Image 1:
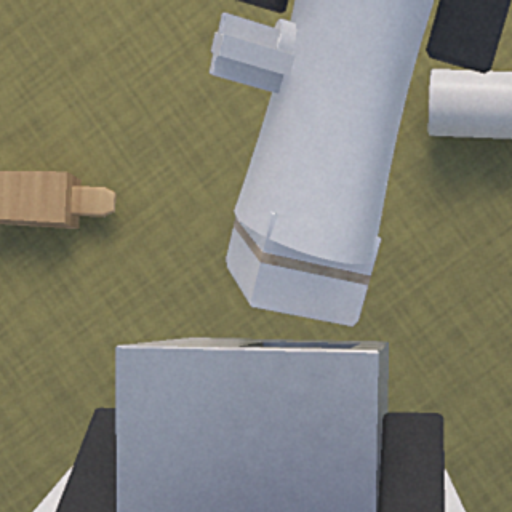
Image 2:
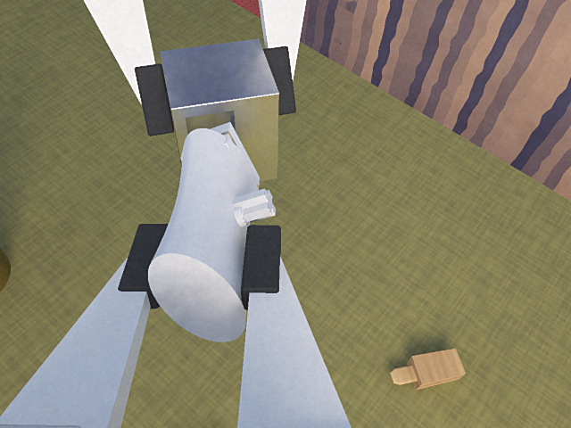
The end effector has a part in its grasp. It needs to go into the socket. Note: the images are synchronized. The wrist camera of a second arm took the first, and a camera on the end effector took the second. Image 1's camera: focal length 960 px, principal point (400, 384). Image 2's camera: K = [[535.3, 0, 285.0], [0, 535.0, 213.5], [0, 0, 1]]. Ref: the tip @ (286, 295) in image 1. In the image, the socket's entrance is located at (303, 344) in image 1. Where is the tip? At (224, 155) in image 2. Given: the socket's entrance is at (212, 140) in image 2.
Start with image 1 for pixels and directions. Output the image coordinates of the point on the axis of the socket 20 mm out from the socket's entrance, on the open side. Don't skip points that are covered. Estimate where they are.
(305, 192)
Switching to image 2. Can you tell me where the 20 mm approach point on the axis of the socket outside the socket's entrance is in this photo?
(224, 189)
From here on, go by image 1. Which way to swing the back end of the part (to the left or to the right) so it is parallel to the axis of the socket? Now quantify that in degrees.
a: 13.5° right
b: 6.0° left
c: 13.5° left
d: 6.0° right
c
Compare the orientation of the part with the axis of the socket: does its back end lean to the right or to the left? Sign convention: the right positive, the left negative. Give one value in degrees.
+13.5
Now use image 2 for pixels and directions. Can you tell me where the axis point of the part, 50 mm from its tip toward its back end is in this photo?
(202, 282)
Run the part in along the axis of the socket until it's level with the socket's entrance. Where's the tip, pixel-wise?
(220, 140)
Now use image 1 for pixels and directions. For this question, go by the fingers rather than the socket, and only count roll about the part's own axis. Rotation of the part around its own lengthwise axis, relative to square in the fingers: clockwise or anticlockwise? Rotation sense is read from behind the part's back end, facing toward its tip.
Anticlockwise
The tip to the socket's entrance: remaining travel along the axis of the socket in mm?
6.5 mm
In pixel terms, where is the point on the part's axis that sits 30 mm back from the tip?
(345, 66)
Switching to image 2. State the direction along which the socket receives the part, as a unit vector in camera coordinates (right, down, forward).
[-0.25, -0.77, 0.59]
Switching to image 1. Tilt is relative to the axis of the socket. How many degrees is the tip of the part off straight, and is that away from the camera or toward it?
13.5°, away from the camera
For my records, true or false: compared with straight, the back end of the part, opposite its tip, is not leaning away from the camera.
True
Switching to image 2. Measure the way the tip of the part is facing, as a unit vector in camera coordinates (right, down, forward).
[0.01, -0.66, 0.75]
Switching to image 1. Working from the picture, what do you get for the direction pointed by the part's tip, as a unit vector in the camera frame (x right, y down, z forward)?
[-0.27, 0.92, 0.27]
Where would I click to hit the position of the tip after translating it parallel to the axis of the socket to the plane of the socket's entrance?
(286, 344)
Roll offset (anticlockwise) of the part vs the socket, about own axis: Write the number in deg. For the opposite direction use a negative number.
+21.7
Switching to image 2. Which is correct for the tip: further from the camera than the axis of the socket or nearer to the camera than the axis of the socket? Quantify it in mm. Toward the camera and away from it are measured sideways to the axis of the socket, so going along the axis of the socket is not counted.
Further, 0.8 mm
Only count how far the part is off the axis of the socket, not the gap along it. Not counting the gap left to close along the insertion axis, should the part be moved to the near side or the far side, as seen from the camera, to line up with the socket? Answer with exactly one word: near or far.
near
